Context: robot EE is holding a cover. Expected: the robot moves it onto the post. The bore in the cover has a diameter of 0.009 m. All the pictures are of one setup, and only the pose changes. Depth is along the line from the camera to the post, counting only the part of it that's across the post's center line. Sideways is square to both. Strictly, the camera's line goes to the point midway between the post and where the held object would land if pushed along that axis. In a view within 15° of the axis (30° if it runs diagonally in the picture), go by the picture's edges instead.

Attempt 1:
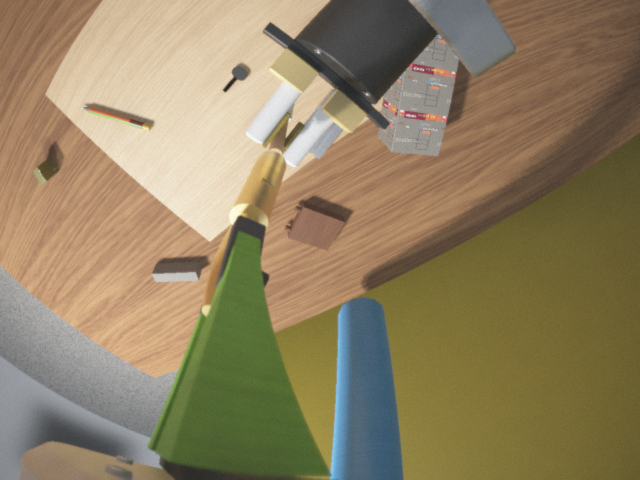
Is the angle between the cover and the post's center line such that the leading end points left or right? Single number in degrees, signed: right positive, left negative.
+5
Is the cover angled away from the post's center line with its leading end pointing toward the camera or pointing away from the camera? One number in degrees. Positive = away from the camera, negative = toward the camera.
+2
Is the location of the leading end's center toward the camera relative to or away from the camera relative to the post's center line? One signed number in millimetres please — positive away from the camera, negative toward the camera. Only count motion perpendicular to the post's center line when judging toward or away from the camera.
-1.5
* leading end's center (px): (271,164)
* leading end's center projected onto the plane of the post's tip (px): (274,152)
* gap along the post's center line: 12.1 mm

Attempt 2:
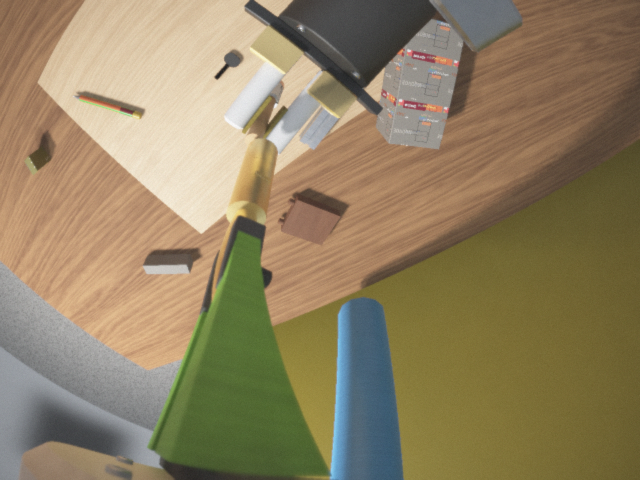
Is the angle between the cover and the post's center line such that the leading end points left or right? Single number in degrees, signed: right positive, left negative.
-1
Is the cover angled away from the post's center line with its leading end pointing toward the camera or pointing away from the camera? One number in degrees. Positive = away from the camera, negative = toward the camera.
-2
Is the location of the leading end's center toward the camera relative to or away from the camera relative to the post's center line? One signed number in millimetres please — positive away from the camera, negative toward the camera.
+2.4
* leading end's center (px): (262,151)
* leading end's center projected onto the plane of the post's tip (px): (263,148)
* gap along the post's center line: 2.7 mm

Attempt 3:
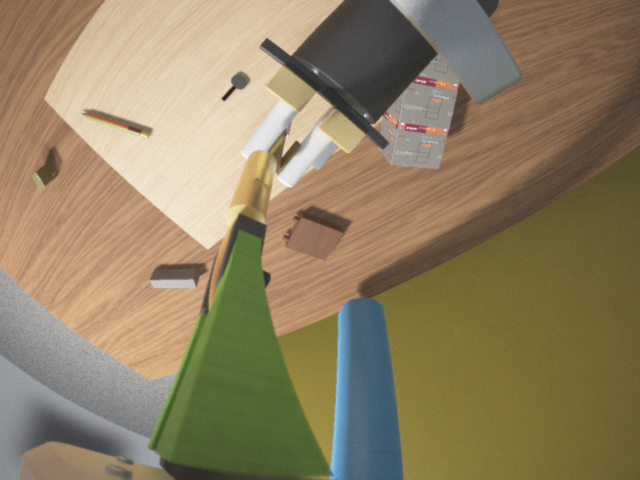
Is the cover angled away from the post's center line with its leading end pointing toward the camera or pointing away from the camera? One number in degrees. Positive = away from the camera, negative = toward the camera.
+2
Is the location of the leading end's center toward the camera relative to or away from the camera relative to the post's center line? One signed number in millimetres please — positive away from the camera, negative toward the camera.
-8.6
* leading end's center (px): (261,163)
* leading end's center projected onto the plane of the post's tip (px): (262,160)
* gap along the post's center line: 2.4 mm

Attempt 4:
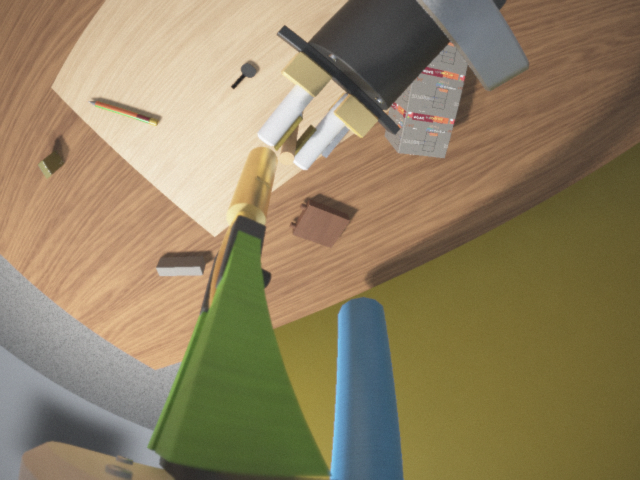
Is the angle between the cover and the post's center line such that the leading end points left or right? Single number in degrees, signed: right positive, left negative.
0
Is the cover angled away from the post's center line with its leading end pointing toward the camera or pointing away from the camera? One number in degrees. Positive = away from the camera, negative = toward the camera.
+2
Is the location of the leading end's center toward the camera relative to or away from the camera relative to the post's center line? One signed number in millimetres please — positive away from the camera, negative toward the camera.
-3.7
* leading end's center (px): (262,160)
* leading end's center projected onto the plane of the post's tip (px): (266,148)
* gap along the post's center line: 12.4 mm

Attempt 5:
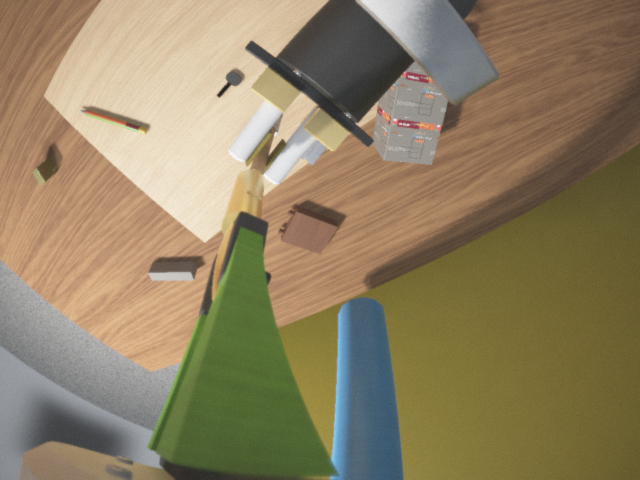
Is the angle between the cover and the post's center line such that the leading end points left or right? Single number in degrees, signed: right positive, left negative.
-2
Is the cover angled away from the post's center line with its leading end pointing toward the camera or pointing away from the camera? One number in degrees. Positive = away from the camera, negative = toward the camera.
+14
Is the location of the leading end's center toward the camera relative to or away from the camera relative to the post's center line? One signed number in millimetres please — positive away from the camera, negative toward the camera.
-0.5
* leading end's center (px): (250,182)
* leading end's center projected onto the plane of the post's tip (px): (252,173)
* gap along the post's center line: 8.6 mm

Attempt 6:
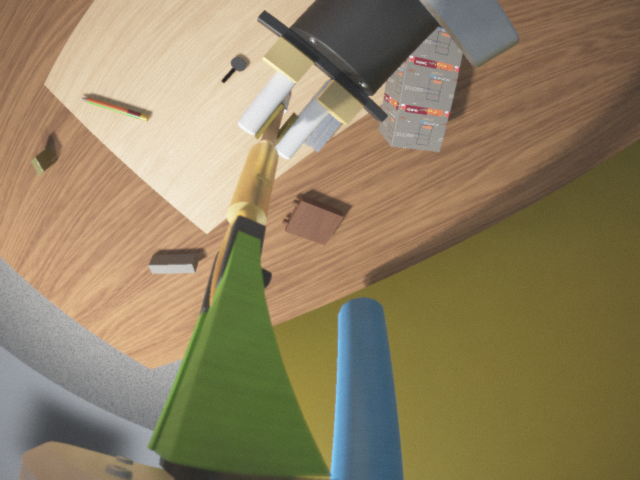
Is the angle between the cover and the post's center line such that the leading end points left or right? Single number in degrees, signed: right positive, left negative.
0
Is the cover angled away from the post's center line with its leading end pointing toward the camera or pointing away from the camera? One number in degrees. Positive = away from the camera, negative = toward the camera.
0
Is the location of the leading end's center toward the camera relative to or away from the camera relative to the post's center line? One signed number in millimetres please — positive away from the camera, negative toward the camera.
0.0
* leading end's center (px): (263,155)
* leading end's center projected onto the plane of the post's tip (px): (266,146)
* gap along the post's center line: 9.4 mm

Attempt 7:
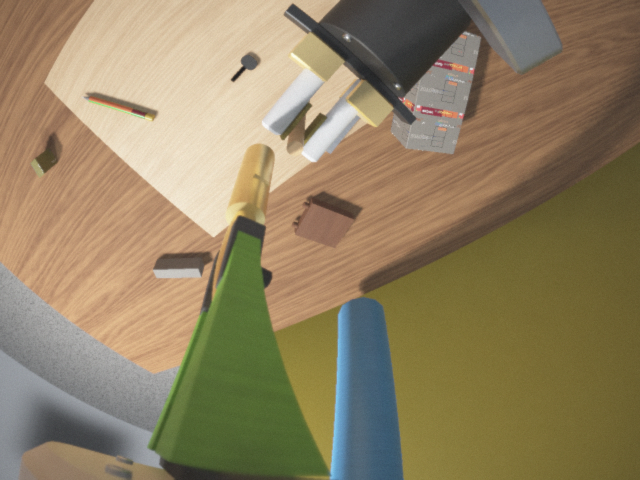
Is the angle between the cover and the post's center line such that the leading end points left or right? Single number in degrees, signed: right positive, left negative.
-1
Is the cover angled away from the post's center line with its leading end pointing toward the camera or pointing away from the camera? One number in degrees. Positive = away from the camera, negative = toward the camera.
+1
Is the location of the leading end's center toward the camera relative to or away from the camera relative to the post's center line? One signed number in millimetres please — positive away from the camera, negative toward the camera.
+7.9
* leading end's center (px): (259,156)
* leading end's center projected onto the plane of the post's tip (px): (260,155)
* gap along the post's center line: 1.2 mm

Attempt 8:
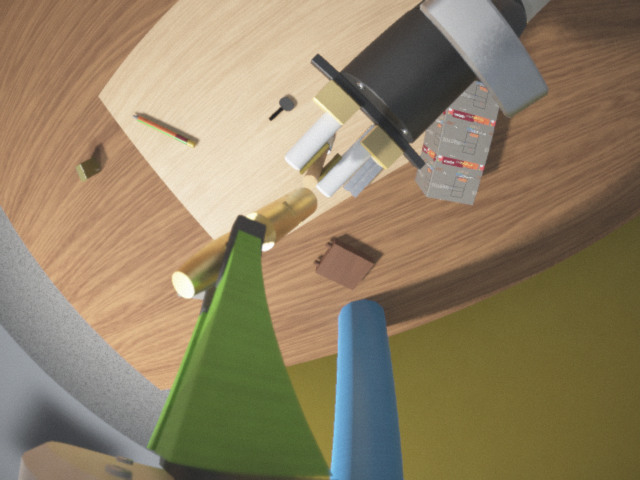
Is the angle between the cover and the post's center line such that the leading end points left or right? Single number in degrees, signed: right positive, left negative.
+16
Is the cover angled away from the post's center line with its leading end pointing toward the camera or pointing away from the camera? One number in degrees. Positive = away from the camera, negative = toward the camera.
+9
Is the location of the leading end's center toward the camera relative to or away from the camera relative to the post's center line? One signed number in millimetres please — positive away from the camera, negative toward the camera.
+3.8
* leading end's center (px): (303,201)
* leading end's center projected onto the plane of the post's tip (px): (308,188)
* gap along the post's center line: 15.5 mm
